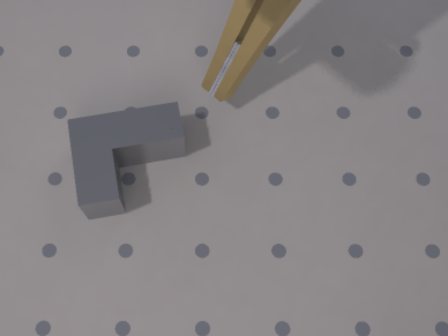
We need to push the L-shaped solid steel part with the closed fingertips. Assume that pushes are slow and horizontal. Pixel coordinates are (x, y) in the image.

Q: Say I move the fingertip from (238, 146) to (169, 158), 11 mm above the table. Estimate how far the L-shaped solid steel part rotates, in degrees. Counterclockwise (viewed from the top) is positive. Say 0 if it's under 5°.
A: 0
